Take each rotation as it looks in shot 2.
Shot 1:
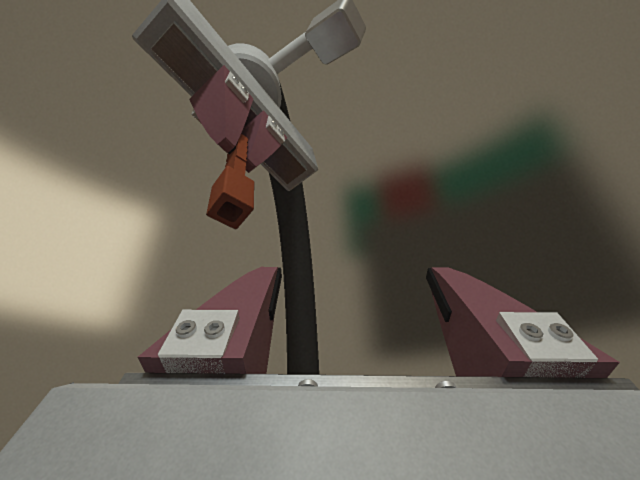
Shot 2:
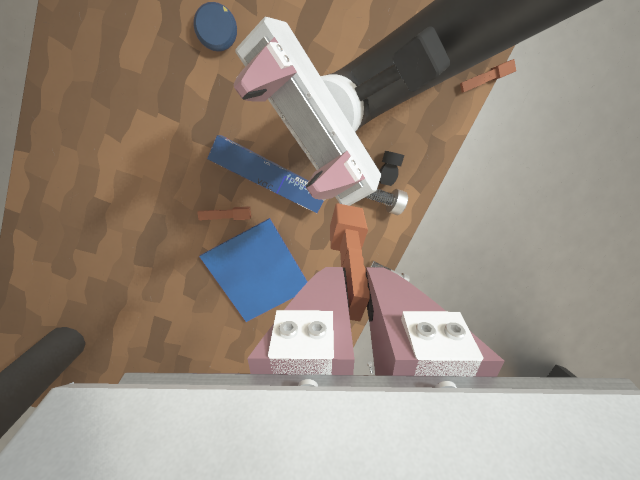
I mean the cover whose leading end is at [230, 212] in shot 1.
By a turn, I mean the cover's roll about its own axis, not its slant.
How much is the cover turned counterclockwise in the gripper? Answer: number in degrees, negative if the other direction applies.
-12
